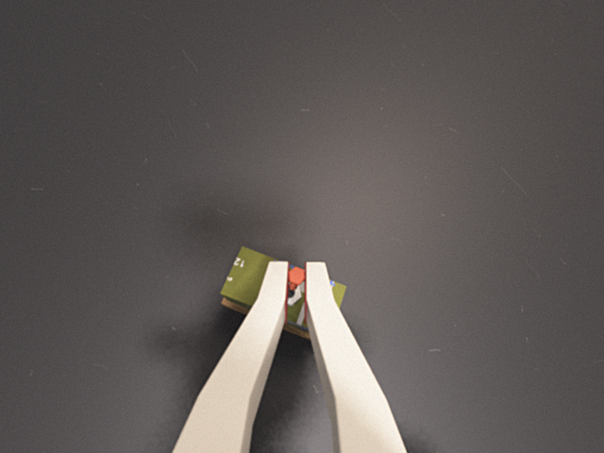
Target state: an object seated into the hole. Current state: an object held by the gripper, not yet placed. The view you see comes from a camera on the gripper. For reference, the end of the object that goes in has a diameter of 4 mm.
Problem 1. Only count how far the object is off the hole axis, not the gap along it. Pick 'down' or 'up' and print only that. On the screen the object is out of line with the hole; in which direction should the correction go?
down
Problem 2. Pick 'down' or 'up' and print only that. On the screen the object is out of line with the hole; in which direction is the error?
up
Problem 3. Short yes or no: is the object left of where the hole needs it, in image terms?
No
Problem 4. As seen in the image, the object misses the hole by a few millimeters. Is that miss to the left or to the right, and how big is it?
To the right, 1.5 mm
